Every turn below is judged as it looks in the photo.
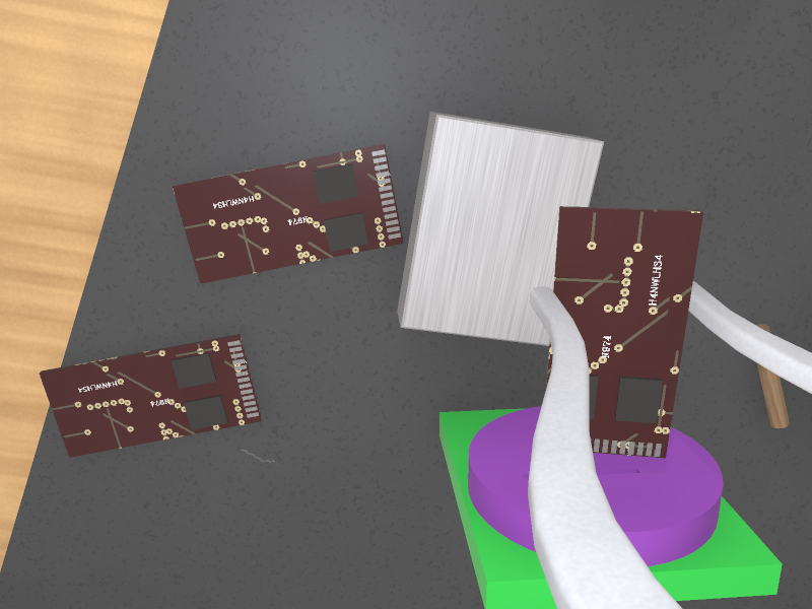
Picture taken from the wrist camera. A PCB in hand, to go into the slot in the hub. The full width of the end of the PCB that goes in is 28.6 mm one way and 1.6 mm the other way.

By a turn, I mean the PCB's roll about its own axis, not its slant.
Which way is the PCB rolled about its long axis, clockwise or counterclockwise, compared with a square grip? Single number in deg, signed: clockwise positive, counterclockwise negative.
14
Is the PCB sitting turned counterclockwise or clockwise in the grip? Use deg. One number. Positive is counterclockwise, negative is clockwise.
-14
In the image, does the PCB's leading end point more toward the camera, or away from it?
Away
